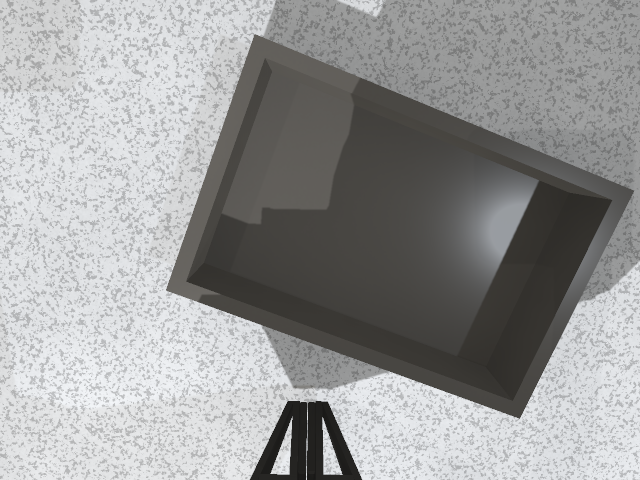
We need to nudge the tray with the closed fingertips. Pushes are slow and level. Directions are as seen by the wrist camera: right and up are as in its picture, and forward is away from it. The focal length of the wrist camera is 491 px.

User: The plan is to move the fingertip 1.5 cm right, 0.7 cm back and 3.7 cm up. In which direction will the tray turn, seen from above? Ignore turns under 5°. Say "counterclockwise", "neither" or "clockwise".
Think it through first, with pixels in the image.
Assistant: The push goes from [307, 406] to [359, 286].
In the image, it goes mostly up.
The center of mass is at [388, 230].
The push's line passes through the center of mass.
Pushing up, through the center of mass, slides it with almost no turn.
Answer: neither
